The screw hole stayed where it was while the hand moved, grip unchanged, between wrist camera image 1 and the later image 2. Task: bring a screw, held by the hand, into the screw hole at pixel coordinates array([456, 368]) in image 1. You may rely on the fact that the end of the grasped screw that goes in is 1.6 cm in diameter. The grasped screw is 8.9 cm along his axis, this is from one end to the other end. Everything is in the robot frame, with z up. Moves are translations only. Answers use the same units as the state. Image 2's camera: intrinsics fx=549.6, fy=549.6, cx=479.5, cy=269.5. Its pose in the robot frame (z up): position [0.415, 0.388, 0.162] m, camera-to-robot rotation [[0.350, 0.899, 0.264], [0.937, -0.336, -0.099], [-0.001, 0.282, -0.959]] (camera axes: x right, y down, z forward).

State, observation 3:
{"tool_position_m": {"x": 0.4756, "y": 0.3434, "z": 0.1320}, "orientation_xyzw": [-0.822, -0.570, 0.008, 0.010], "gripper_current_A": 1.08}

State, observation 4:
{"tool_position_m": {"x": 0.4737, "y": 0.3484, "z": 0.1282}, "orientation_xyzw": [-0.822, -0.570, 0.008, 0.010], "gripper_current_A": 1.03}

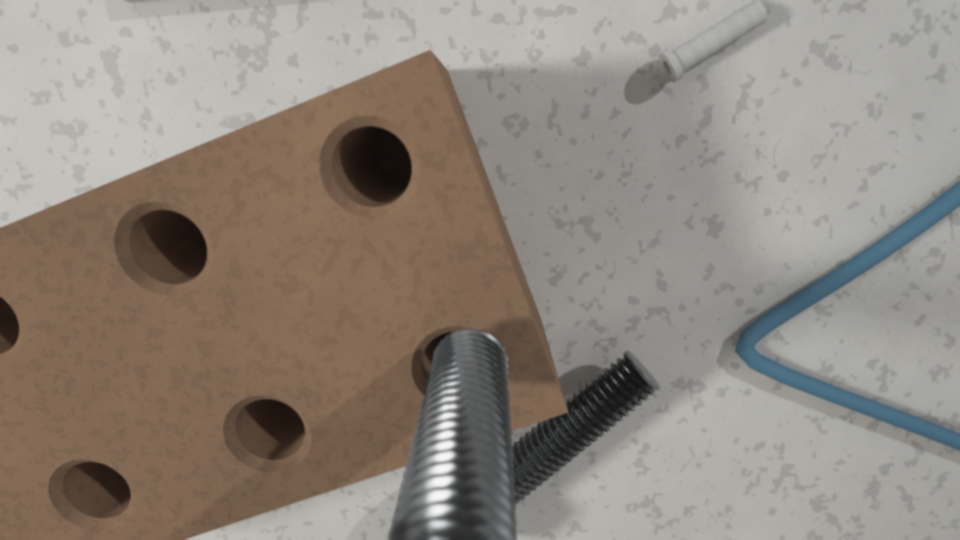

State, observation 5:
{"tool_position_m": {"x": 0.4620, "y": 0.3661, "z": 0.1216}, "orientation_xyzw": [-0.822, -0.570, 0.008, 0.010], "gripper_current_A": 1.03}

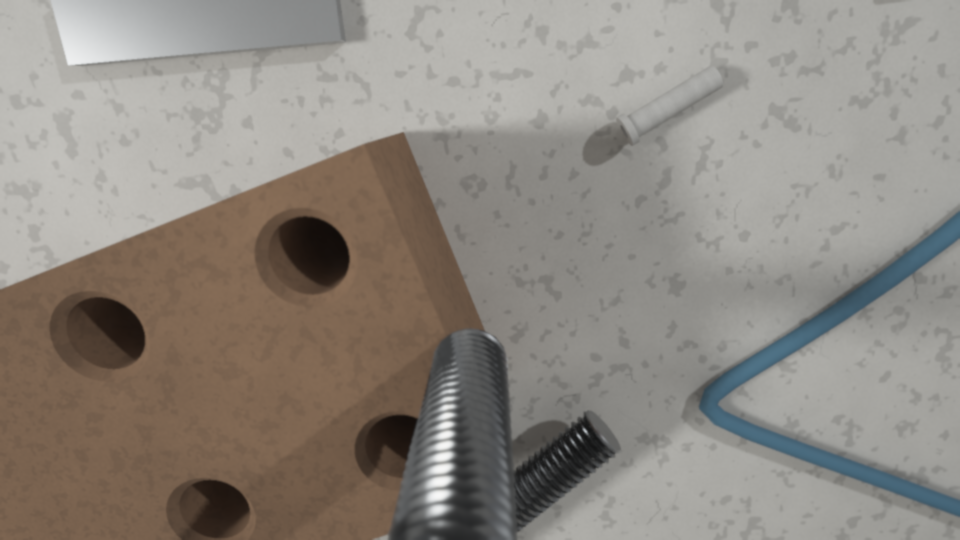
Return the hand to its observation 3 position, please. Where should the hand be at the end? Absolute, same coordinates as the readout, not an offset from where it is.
{"x": 0.4756, "y": 0.3434, "z": 0.1320}
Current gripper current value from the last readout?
1.03 A
